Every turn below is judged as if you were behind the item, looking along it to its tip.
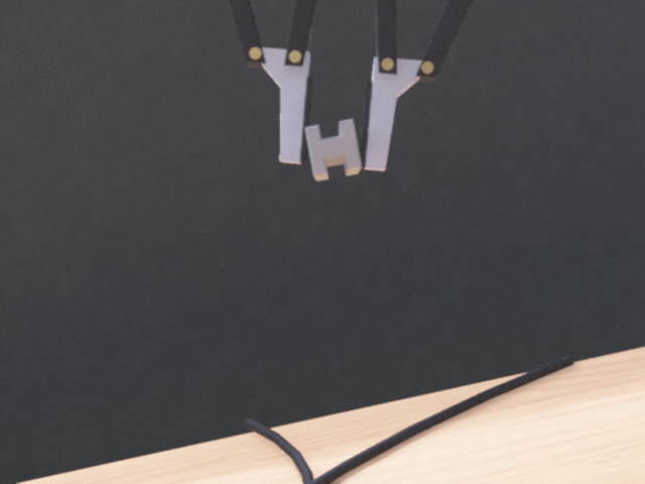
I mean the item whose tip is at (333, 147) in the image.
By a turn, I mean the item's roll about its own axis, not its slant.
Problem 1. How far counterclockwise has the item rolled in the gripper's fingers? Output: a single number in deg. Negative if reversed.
-15
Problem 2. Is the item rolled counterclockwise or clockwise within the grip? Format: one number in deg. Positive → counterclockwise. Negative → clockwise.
-15
